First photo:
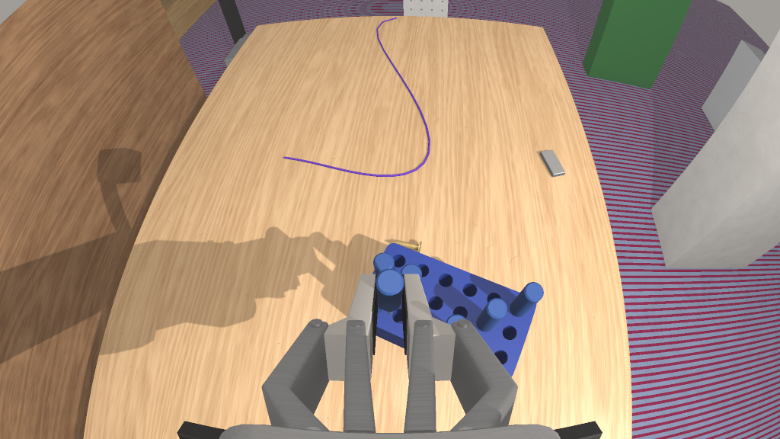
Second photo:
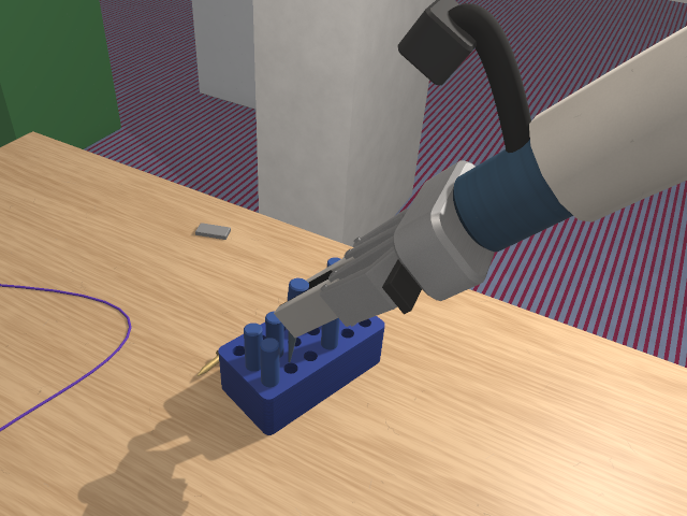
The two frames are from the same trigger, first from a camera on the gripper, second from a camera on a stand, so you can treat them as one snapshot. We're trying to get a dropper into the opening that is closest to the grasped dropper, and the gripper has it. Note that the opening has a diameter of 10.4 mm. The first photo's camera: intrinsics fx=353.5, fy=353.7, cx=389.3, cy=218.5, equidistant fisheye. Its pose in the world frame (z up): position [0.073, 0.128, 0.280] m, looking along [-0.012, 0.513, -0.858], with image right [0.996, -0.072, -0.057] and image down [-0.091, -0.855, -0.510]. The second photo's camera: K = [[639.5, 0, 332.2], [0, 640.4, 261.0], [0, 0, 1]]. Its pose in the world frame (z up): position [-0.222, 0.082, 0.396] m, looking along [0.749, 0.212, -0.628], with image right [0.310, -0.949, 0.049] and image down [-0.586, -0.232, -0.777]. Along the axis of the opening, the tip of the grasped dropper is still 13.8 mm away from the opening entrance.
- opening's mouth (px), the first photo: (399, 316)
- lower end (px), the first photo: (389, 313)
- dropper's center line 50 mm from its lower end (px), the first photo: (389, 293)
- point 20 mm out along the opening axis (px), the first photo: (398, 308)
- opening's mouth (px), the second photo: (290, 368)
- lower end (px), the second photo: (289, 362)
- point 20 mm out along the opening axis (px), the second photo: (291, 349)
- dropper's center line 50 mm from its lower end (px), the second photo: (295, 309)
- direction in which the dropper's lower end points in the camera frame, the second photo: [-0.13, 0.79, 0.60]
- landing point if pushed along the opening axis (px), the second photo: (289, 375)
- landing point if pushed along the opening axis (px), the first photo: (390, 318)

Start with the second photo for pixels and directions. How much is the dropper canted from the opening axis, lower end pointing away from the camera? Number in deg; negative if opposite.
-1

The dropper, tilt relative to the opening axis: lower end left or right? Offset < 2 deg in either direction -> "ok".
left

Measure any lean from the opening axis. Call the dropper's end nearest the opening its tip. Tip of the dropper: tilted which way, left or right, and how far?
5° to the left

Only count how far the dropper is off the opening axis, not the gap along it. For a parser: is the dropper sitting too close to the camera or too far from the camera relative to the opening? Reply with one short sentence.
It is too close to the camera.

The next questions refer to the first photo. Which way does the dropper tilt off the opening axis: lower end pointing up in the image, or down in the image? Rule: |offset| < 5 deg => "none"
none
